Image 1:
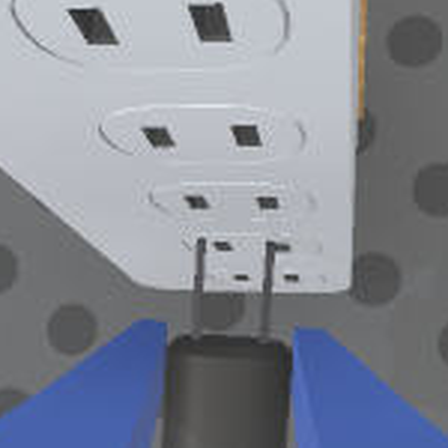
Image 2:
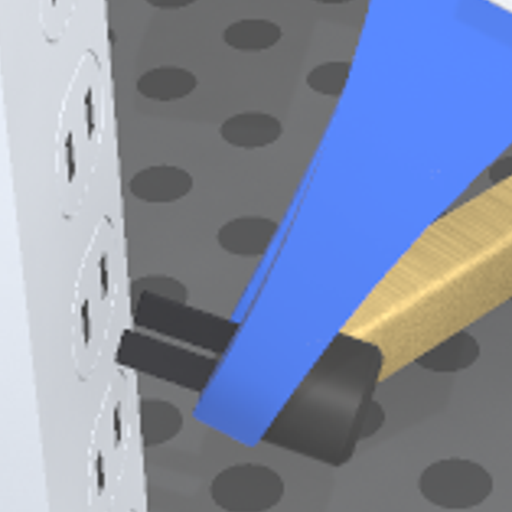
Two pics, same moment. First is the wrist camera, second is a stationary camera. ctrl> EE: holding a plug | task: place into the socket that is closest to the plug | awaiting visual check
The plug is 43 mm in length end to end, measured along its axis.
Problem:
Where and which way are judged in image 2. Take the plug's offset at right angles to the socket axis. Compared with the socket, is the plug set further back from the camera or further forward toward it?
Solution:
Further back
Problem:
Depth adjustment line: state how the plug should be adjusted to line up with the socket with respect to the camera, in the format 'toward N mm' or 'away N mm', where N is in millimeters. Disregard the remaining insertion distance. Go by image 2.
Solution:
toward 3.7 mm
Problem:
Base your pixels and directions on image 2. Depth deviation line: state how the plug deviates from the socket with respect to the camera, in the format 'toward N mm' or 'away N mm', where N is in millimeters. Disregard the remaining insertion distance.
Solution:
away 3.7 mm
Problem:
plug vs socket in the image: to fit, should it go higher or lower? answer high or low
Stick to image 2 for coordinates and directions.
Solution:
high
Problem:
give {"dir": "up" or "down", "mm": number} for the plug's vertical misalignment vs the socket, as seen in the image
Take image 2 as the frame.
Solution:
{"dir": "down", "mm": 4.1}
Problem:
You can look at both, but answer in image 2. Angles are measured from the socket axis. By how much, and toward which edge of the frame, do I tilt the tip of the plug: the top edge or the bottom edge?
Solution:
13.8° toward the bottom edge
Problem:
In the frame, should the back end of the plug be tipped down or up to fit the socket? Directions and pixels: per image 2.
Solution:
up
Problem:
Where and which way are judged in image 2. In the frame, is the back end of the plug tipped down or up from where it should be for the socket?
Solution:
down
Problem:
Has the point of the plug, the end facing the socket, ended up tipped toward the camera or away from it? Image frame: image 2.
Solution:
Toward the camera
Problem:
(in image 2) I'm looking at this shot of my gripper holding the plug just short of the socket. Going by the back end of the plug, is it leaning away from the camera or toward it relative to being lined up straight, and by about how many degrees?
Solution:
Away from the camera, 8.2°
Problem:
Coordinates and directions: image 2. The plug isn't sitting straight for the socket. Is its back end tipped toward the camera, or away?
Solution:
Away
